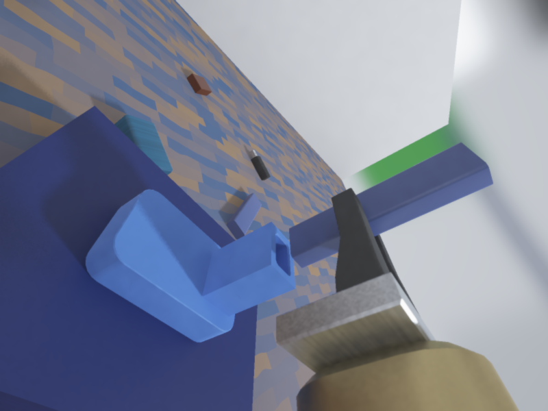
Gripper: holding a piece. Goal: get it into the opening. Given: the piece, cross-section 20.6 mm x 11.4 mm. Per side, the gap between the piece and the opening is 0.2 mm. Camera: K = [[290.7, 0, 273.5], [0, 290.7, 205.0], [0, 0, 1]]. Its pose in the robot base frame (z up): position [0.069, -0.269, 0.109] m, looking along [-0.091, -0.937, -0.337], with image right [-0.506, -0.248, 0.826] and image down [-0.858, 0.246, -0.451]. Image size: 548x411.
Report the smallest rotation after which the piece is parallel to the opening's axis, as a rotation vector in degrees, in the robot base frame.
[0, 0, 0]
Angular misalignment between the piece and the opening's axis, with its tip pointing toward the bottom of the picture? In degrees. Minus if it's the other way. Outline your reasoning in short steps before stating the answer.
Tip at (295, 247)
50 mm back along its center line: (391, 202)
If it were straight, that would be at (391, 202)
The difference has a component of 0.0 px toward the top of the picture
At about 2.29 px/mm, that's 0.0 / 2.29 = 0.0 mm
Its tail end leans asin(0.0 / 50) = 0° that way
So: 0
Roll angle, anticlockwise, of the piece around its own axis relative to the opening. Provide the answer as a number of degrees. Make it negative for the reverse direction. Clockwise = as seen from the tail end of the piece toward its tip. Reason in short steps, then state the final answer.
Across its tip, its midline runs from (289, 240) to (301, 254)
Matched to the opening, that would run from (289, 240) to (301, 254)
So it's rolled about 0°
So: 0
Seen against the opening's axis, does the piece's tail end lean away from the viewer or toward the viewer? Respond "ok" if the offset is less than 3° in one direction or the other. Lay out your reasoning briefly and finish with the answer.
If it were straight, the piece would be seen about 70° from end-on
It's seen about 70° from end-on
Its tail end leans 70 - 70 = 0°
So: ok
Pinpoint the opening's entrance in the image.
(282, 253)
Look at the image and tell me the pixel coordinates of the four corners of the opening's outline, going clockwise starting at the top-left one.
(276, 232), (288, 245), (290, 276), (276, 262)
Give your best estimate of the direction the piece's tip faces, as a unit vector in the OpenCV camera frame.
[-0.83, 0.45, 0.34]
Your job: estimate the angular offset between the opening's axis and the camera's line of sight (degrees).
68
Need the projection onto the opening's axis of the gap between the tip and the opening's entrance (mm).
7.8
